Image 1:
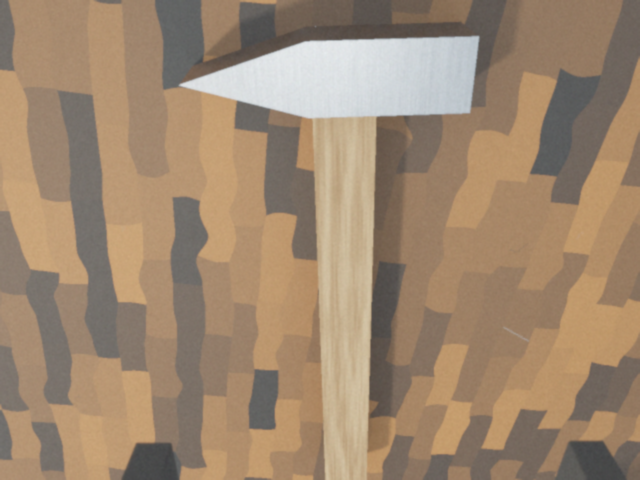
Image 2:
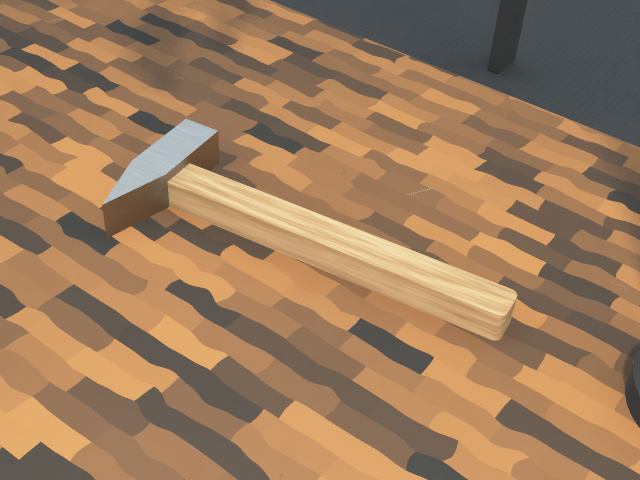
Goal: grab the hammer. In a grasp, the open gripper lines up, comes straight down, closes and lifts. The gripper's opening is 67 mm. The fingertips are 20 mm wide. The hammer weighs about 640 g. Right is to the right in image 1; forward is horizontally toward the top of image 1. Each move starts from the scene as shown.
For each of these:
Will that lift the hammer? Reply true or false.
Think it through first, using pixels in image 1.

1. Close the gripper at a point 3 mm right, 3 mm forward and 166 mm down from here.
Open fingertips: (264, 129) and (419, 130)
Their height above the table: 9 mm
Way in: clear.
The fingers overlap it by 12 mm from their tips.
Width at the pads: 25 mm
Once gripped, the pads press on it head-on.
Weight: about 640 g
Center of mass: (351, 111), 10 mm horizontally from the middle of where it's gripped
The pads can hold that.
Answer: true

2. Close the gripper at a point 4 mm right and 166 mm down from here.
Open fingertips: (267, 135) and (421, 136)
Their height above the table: 10 mm
Way in: clear.
The fingers overlap it by 12 mm from their tips.
Width at the pads: 25 mm
Once gripped, the pads press on it head-on.
Weight: about 640 g
Center of mass: (351, 111), 13 mm horizontally from the middle of where it's gripped
The pads can hold that.
Answer: true
